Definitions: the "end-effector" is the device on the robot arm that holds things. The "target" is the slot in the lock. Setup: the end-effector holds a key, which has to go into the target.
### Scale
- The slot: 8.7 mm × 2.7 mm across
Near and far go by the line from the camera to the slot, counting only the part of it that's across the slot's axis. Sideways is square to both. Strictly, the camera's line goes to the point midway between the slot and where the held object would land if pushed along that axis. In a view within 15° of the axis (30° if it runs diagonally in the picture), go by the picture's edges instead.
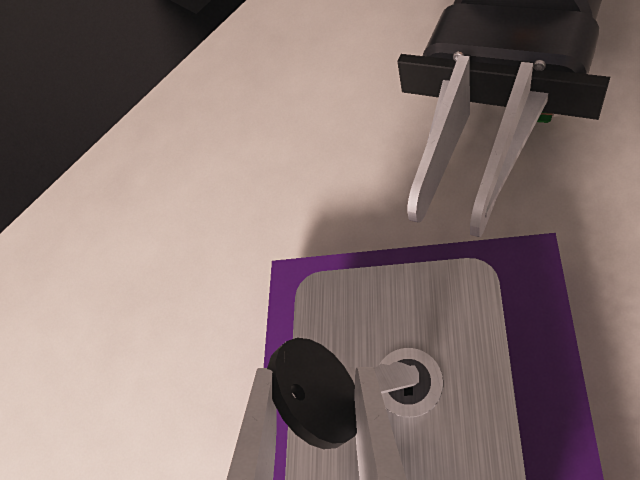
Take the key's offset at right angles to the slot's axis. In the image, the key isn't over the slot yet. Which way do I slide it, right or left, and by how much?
Left, 3.3 mm

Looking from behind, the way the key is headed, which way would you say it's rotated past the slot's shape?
Counterclockwise.

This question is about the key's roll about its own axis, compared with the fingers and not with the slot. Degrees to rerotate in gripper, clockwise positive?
+32°

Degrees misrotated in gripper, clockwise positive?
-32°

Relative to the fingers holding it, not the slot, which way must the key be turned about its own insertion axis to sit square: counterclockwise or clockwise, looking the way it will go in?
Clockwise

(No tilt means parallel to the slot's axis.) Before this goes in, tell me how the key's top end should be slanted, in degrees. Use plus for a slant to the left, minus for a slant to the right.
-29°

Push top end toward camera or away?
away
